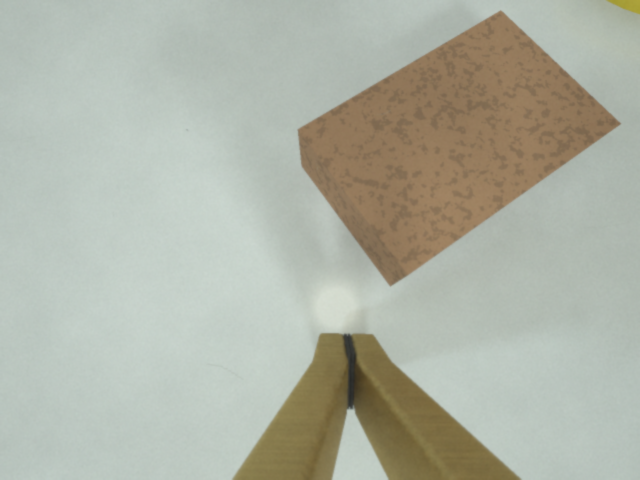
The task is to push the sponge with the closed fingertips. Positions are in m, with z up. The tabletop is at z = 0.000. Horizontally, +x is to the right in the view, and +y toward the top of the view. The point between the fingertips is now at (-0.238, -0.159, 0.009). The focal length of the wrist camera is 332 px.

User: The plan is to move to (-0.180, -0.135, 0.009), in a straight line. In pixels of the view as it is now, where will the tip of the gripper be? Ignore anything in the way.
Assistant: (498, 289)

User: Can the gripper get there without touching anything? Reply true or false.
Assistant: true

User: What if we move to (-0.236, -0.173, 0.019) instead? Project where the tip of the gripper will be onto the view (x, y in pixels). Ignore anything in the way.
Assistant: (355, 405)
